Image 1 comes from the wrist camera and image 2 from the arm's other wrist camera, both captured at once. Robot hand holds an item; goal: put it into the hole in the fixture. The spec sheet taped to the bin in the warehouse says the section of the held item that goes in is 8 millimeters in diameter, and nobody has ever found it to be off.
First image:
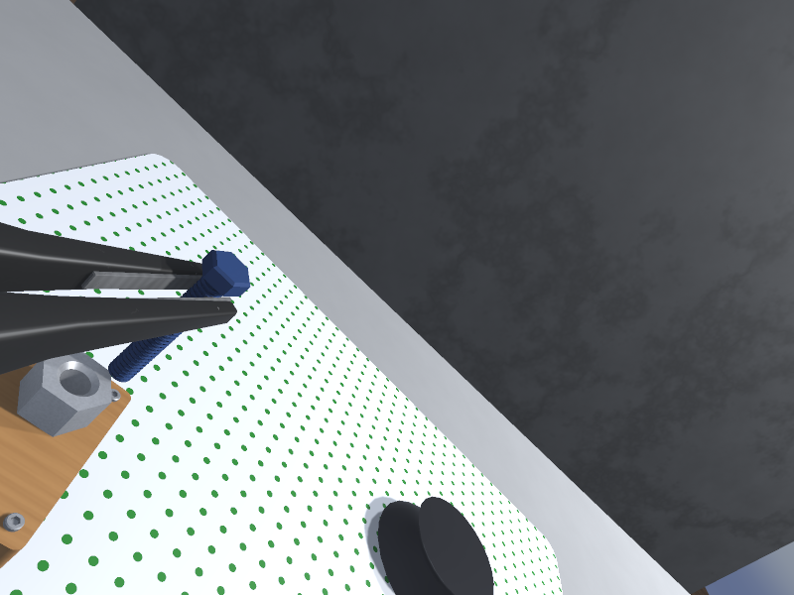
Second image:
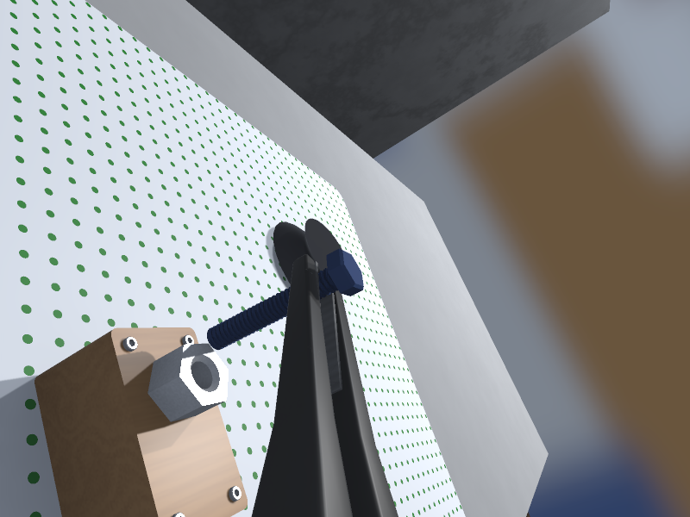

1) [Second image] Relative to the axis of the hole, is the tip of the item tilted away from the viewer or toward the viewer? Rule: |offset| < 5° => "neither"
neither

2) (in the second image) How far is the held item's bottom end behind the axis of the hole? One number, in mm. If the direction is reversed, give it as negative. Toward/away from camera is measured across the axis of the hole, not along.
10

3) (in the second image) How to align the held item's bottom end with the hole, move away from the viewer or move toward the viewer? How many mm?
toward, 10 mm
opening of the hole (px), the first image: x=78, y=378
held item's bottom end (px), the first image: x=119, y=372
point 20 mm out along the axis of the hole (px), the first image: x=118, y=337
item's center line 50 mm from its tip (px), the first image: x=225, y=274
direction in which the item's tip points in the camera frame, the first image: [-0.74, 0.59, 0.32]
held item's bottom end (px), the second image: x=214, y=339
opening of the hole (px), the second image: x=205, y=372
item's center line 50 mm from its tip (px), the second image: x=343, y=273
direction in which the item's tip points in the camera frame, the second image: [-0.85, 0.44, 0.30]
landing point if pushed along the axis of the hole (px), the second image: x=211, y=340
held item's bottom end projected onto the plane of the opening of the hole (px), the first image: x=117, y=374
